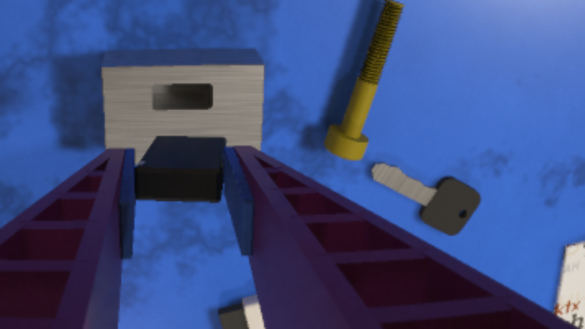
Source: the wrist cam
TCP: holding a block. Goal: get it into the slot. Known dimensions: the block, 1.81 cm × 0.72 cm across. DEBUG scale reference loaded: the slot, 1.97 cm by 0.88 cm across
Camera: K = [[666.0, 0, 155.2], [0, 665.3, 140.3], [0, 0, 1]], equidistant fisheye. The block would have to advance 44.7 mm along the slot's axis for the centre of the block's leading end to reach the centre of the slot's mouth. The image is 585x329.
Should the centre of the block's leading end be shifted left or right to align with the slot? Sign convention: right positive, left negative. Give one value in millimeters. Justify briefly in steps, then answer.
Tip at (191,149), slot at (182,96)
Gap along the axis ≈ 44.7 mm
Pushed straight in, it lands at (183,94)
Its miss has a component of 1.4 px right
Scale that way ≈ 3.14 px/mm
Offset = 1.4 / 3.14 = 0.4 mm
Final answer: -0.4

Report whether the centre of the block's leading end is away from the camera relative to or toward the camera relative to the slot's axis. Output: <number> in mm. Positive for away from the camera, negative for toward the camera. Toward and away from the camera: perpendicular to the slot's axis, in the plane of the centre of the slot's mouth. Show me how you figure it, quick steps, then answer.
Tip at (191,149), slot at (182,96)
Gap along the axis ≈ 44.7 mm
Pushed straight in, it lands at (183,94)
Its miss has a component of 2.3 px toward the camera
Scale that way ≈ 2.97 px/mm
Offset = 2.3 / 2.97 = 0.8 mm
Final answer: -0.8

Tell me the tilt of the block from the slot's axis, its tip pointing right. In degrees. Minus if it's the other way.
6

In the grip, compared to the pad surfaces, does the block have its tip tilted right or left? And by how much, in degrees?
Right, 8°

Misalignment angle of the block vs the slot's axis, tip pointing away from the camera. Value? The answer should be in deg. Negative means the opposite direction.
12

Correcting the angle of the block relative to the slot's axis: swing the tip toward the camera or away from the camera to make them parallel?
Toward
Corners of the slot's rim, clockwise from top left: (151,84), (213,83), (212,109), (151,110)
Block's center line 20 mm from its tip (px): (183,168)
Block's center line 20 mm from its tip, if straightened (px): (195,183)
